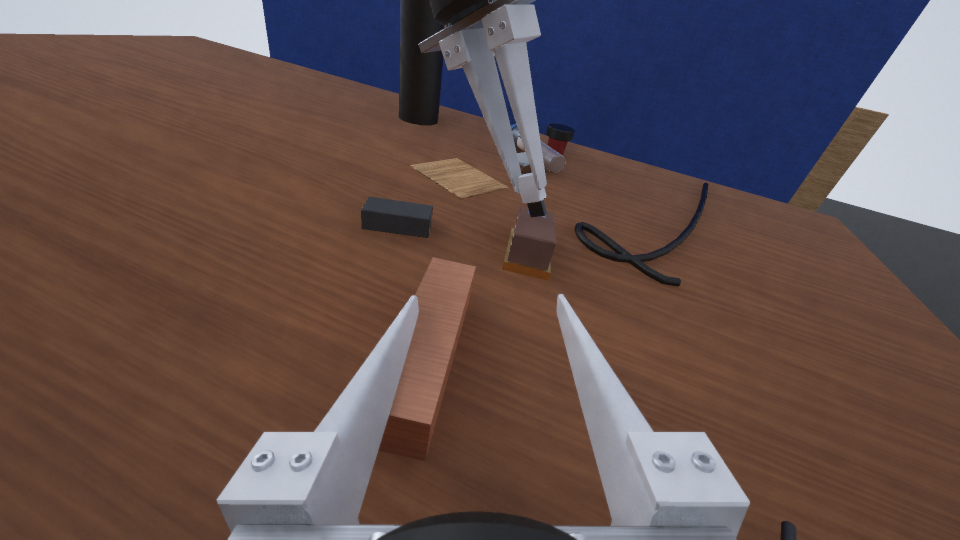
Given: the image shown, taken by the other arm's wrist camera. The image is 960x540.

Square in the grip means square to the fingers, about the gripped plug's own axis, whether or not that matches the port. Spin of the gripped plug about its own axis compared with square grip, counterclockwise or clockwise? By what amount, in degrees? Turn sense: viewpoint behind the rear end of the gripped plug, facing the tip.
Can't tell exactly from this view: probably between 12° clockwise and 17° counterclockwise. I'd look again from closer, or from another side.
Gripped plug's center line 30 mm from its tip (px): (528, 176)
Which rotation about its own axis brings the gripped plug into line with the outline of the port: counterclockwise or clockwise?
Counterclockwise
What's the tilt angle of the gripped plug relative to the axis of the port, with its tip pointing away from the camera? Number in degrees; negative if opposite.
0
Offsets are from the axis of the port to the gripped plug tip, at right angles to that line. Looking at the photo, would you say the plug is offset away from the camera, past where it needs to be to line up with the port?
No
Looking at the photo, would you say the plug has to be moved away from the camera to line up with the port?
Yes
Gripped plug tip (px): (539, 215)
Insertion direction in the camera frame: [-0.18, 0.86, 0.48]
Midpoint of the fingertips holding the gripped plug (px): (531, 189)
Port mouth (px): (536, 214)
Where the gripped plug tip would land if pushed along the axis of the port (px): (537, 221)
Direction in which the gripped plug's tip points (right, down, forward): [0.31, 0.87, 0.37]
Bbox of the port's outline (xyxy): [529, 211, 544, 217]
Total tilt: 29°
